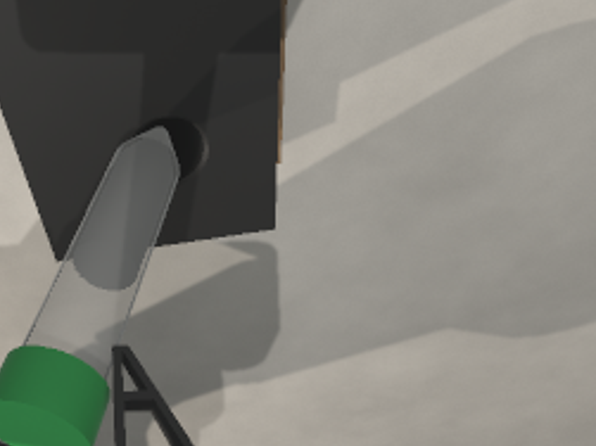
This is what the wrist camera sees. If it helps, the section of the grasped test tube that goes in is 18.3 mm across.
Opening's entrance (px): [167, 153]
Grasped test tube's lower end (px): [160, 134]
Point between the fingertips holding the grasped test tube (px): [51, 352]
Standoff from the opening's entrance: 0.8 mm
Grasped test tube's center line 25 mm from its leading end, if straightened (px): [163, 183]
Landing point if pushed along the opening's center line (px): [159, 132]
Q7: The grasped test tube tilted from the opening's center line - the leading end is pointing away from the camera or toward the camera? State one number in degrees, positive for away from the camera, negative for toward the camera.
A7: -2
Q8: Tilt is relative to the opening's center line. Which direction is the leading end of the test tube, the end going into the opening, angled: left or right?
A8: right
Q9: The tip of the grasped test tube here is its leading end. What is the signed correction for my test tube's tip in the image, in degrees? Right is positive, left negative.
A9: -15°
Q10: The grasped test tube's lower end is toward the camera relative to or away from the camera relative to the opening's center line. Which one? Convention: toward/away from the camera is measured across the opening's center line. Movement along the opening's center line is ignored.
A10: Toward
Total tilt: 16 degrees
